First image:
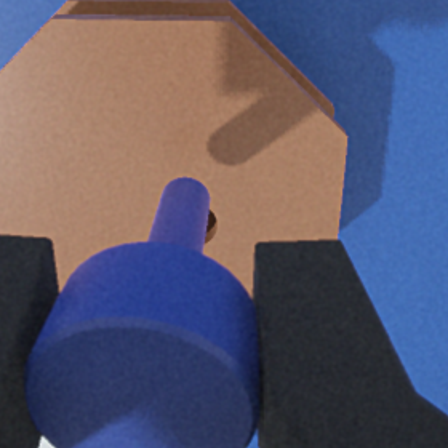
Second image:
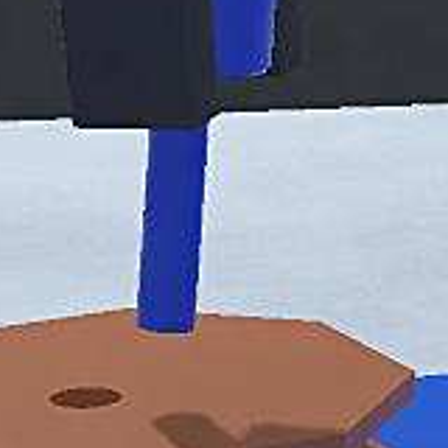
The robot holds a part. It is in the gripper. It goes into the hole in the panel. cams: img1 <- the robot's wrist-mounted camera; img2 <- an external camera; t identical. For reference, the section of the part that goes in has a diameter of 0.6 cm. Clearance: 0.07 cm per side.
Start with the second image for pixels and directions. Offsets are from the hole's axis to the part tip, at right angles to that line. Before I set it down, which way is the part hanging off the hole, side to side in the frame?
Right

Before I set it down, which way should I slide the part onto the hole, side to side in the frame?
Left

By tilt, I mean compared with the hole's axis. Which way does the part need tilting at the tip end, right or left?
Right

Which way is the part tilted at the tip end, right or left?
Left

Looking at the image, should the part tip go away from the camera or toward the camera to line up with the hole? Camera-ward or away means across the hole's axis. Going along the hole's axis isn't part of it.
away

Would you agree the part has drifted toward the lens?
Yes

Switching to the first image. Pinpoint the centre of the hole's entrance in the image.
(191, 225)

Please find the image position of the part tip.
(185, 199)

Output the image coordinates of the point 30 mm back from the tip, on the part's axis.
(152, 346)

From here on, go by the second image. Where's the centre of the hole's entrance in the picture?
(85, 397)

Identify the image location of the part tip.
(165, 326)

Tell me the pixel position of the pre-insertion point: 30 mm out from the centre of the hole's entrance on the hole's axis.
(73, 105)

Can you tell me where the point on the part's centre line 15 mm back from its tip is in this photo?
(175, 178)

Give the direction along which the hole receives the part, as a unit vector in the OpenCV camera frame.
[0.04, 1.00, 0.07]

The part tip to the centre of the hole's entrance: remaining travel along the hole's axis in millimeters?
7.8 mm

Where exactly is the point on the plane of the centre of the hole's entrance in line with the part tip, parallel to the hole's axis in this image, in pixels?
(168, 402)

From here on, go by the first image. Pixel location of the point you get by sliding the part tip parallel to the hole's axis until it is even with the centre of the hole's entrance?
(187, 169)
